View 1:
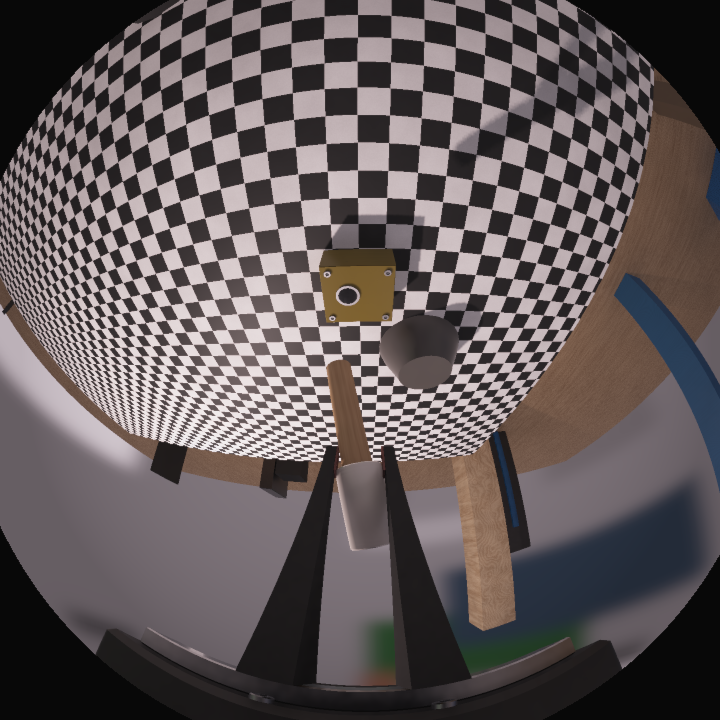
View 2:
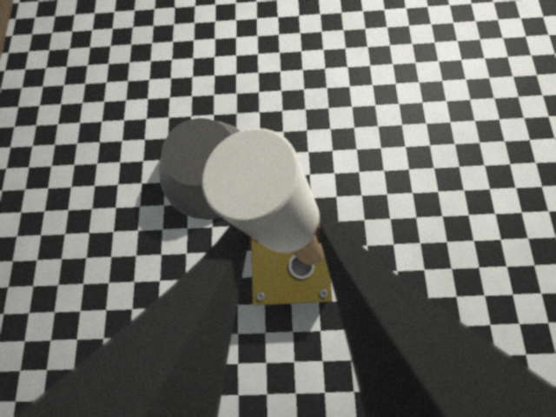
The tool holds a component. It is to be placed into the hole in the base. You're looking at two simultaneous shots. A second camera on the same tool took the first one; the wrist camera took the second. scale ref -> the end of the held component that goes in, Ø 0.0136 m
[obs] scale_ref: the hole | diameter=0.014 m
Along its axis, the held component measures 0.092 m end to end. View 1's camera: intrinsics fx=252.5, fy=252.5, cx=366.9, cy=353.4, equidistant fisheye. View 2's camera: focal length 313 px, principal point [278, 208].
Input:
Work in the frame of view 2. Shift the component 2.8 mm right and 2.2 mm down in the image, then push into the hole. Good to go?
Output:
No. That move goes the wrong way. Tilt the component's back end 11.1° right and 3.2° down in the image, pivoting on its tip. Shift the component 2.8 mm left and 2.2 mm down in the image. Then guide it straight in.
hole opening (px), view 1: [347, 296]
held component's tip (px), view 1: [338, 367]
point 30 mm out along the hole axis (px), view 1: [345, 323]
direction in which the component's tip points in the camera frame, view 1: [-0.21, -0.77, 0.61]
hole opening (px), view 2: [301, 265]
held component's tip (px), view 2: [311, 250]
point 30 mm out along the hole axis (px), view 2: [303, 261]
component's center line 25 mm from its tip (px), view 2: [302, 240]
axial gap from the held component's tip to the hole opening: 64.4 mm
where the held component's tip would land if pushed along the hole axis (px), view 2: [305, 262]
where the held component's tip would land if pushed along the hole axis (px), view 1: [344, 298]
